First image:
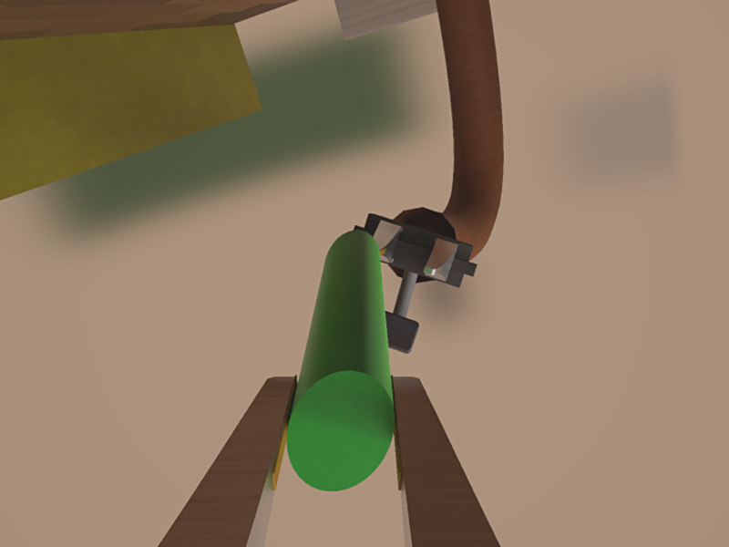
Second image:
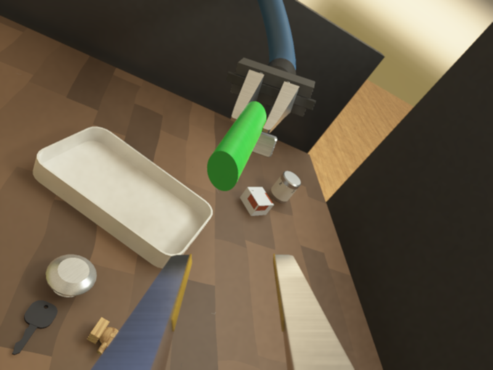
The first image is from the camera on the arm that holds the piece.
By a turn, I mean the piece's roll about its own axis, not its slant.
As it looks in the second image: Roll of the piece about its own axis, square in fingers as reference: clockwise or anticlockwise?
Anticlockwise
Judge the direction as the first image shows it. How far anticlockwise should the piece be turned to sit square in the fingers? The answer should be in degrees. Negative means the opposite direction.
16.9
